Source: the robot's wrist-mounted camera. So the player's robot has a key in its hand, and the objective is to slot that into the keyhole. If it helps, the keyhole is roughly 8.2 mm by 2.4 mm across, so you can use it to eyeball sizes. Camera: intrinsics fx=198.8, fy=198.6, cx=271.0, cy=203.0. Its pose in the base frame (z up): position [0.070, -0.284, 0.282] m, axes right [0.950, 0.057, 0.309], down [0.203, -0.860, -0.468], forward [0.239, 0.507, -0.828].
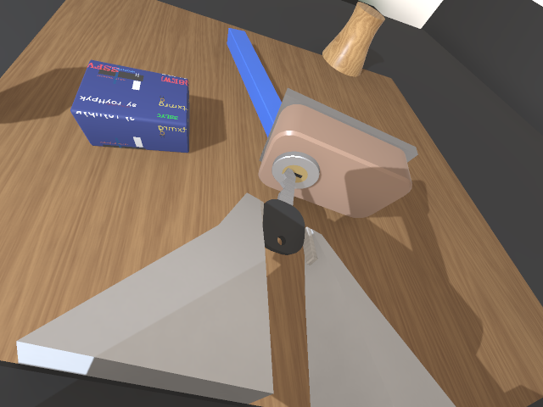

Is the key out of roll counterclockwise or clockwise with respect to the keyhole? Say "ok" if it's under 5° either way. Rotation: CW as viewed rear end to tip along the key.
Clockwise
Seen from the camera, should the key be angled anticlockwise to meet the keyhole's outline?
Yes
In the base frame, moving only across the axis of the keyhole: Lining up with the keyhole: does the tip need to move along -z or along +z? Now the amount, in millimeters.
-z, 4 mm
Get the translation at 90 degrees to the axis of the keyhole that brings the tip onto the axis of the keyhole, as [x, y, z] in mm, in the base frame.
[4.5, -0.7, -3.7]
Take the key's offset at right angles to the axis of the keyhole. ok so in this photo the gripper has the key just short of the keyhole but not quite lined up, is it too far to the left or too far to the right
too far to the left
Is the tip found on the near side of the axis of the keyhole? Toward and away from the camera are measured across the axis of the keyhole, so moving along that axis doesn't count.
Yes
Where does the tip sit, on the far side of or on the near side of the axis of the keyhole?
Near side
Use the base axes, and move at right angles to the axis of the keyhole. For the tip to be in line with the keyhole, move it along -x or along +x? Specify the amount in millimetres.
+x, 4 mm
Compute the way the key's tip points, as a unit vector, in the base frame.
[0.09, 1.00, 0.00]
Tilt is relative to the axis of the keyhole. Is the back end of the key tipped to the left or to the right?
right
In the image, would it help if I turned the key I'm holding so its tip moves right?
Yes
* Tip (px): (289, 169)
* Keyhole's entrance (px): (294, 174)
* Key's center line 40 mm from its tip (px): (279, 243)
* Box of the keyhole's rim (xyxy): [286, 170, 302, 178]
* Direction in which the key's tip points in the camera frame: [0.15, -0.84, 0.52]
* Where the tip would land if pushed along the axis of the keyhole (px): (289, 167)
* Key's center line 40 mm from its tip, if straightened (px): (274, 241)
